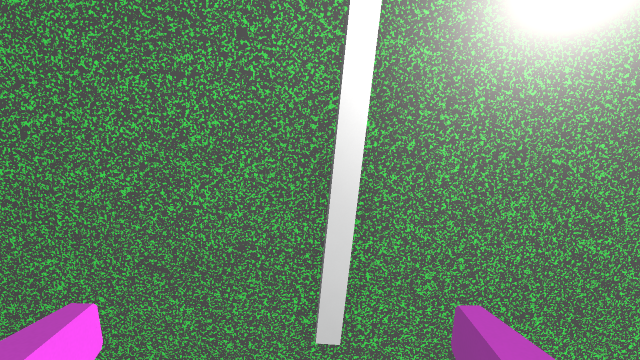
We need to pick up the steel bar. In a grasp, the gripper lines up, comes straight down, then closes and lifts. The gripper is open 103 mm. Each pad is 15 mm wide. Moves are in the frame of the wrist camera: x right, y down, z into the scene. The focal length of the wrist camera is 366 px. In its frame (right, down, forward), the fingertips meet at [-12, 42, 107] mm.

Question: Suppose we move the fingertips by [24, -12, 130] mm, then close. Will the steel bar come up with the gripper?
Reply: Yes

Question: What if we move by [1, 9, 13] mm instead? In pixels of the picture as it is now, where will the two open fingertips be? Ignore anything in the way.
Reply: [127, 333] and [441, 335]

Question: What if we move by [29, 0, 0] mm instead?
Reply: [201, 322] and [553, 323]

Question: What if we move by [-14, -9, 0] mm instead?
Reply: [50, 291] and [404, 293]
